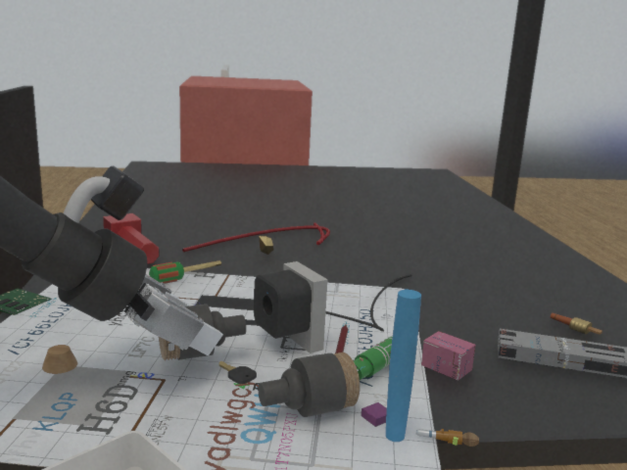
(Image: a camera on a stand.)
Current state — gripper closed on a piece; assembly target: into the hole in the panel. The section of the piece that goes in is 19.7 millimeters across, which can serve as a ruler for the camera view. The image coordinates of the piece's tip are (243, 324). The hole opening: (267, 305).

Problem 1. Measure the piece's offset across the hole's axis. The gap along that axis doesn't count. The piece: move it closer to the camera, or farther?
Closer
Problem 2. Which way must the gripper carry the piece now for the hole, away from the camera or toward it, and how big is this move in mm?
Toward the camera, 5.5 mm.
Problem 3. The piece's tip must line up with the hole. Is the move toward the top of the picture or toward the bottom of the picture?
Up
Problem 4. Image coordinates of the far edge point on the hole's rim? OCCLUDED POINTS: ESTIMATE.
(262, 306)
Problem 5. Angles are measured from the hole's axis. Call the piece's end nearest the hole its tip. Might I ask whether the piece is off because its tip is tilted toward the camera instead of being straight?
Yes
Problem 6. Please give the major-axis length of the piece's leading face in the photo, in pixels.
19 px
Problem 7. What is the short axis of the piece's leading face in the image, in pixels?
4 px
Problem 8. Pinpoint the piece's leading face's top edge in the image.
(242, 315)
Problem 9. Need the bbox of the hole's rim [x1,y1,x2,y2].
[262, 295, 272, 315]
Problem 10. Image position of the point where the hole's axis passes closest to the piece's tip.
(243, 310)
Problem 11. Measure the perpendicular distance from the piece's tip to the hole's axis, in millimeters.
14.8 mm
